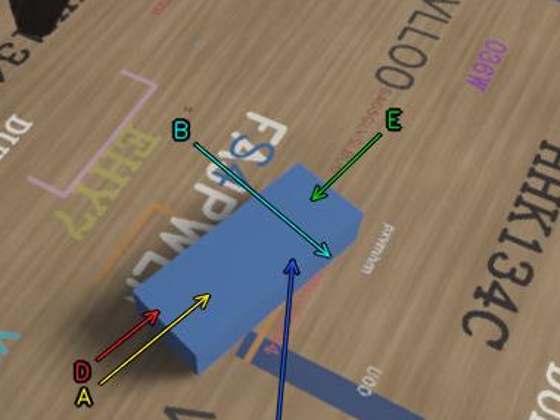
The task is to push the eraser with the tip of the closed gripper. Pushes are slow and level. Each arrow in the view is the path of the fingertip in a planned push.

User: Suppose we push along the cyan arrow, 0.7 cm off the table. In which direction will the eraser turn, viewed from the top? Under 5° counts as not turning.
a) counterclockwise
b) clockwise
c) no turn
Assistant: b
